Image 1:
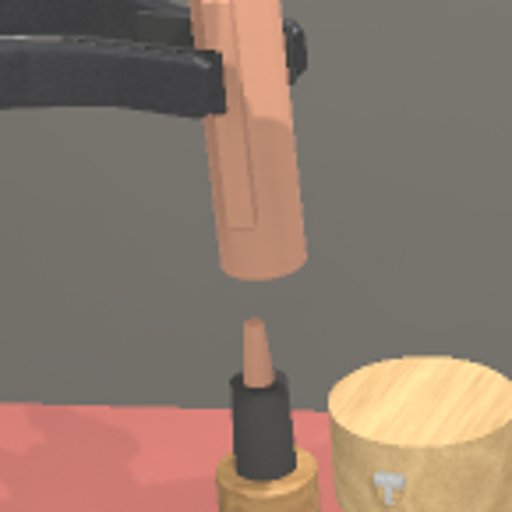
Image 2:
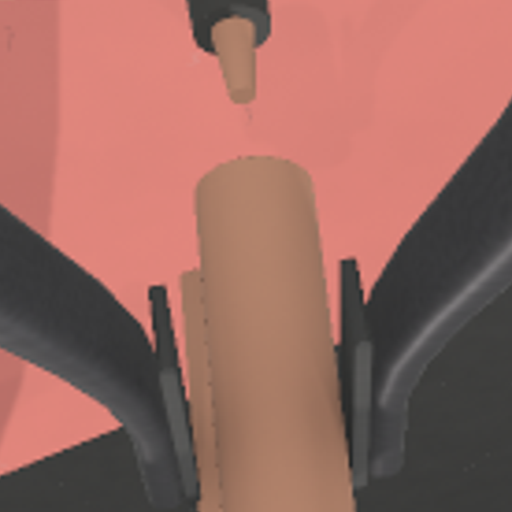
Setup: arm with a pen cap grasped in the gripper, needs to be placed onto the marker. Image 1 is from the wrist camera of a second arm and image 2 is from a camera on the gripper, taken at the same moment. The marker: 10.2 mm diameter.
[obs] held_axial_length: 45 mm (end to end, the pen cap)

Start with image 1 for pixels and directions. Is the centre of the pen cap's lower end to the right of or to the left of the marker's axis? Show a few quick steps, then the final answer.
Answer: Leading end at [264, 262], marker at [253, 322]
Gap along the axis ≈ 10.8 mm
Pushed straight on, it lands at [269, 327]
Its miss has a component of 14.9 px right
Scale that way ≈ 6.35 px/mm
Offset = 14.9 / 6.35 = 2.3 mm
Final answer: Right

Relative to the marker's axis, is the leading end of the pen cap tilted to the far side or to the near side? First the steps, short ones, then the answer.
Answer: If it were straight, the pen cap would be seen about 68° from end-on
It's seen about 66° from end-on
Its tail end leans 68 - 66 = 2° to the near side, so its leading end points to the far side
Final answer: Far side

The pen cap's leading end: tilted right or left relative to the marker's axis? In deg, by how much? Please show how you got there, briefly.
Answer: Leading end at [264, 262]
30 mm back along its center line: [243, 77]
If it were straight, that would be at [248, 74]
The difference has a component of 5.9 px left
At about 6.66 px/mm, that's 5.9 / 6.66 = 0.9 mm
Its tail end leans asin(0.9 / 30) = 2° that way, so its leading end points right
Final answer: Right, 2 degrees

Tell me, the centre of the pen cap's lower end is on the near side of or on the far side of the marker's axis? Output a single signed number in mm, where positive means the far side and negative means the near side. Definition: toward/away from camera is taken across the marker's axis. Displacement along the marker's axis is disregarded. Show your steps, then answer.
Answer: Image 1: leading end at [264, 262], marker at [253, 322]
Image 2: leading end at [253, 189], marker at [243, 96]
Let g be the gap along the axis, d the offset away from image 1's camera, and s the offset to the right in image 1
s ≈ 2.4 mm
In image 1 it looks 8.9 mm out along the axis: 0.91 g + 0.41 d = 8.9
In image 2 it looks -0.6 mm across the axis (right is positive): 0.81 d + 0.59 s = -0.6
Solving: g = 10.9 mm, d = -2.5 mm
Final answer: -2.5
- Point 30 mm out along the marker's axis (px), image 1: [238, 140]
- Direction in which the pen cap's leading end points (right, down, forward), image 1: [0.11, 0.96, 0.25]
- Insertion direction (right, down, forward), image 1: [0.08, 0.97, 0.22]
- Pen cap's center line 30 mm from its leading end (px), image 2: [279, 425]
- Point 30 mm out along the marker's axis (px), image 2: [280, 319]
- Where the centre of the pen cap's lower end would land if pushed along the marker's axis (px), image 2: [241, 114]

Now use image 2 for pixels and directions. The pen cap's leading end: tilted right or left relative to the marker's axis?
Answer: Right

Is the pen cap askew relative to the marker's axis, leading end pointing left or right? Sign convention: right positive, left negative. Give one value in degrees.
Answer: +3
